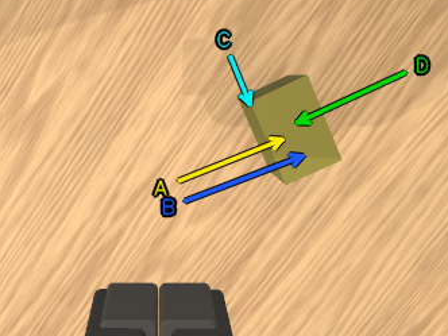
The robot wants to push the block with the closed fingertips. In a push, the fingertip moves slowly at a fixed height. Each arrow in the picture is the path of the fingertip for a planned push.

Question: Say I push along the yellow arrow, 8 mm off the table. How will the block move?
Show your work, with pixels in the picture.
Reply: The push goes from [179, 180] to [282, 139].
In the picture, it goes mostly right.
The center of mass is at [286, 127]. Projected to the push's height, it's at [282, 125].
The push's line passes below the center of mass.
Pushing right, below the center of mass, turns it counterclockwise.
Answer: It slides, and turns counterclockwise by about 55° (seen from above).
